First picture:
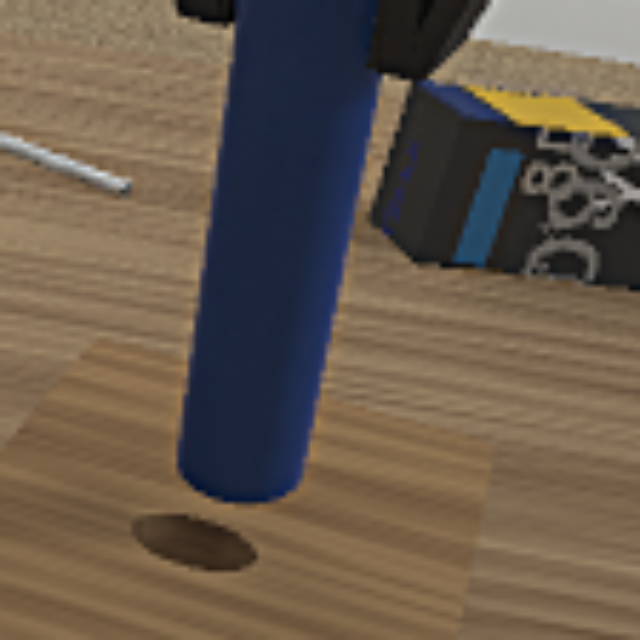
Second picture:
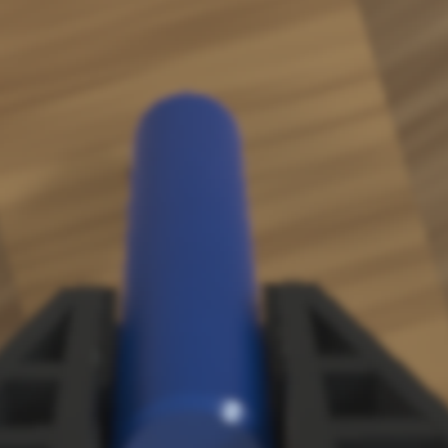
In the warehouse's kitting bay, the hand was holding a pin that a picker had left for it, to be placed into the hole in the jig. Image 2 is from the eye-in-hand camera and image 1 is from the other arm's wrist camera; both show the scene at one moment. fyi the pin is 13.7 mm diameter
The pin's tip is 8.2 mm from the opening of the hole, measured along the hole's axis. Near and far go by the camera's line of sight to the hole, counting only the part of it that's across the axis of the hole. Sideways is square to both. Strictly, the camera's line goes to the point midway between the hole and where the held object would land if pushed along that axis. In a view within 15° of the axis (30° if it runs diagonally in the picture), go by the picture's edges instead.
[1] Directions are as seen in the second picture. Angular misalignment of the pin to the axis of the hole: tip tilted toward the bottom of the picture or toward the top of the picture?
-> up
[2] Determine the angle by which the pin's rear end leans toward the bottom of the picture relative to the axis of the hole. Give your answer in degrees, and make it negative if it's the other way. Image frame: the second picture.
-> 20
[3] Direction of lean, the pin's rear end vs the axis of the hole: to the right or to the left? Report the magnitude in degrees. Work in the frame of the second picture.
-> right, 1 degree
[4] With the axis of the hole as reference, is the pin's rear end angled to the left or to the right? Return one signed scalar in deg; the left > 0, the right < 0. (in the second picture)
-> -1
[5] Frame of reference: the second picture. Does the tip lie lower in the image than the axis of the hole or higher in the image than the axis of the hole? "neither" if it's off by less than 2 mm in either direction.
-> higher
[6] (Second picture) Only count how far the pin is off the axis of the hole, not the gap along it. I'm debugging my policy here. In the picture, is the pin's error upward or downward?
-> Upward
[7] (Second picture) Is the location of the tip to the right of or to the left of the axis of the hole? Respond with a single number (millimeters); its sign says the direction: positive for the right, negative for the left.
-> 1.0
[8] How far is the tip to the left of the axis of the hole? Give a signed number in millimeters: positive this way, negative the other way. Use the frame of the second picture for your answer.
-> -1.0
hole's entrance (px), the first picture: [193, 541]
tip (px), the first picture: [238, 469]
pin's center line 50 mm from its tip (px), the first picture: [307, 60]
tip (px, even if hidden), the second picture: [187, 140]
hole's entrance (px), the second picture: [180, 171]
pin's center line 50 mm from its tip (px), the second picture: [190, 323]
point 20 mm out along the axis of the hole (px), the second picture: [177, 178]
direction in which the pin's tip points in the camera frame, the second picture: [-0.03, -0.30, 0.95]
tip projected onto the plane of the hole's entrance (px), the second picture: [188, 139]
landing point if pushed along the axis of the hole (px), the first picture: [218, 535]
